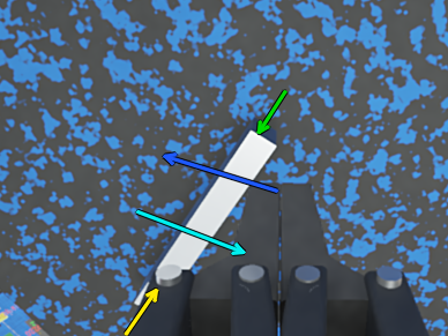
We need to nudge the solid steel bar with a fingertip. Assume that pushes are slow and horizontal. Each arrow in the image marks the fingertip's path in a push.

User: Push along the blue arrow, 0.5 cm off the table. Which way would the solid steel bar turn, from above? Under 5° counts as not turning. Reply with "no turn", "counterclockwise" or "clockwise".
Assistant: counterclockwise
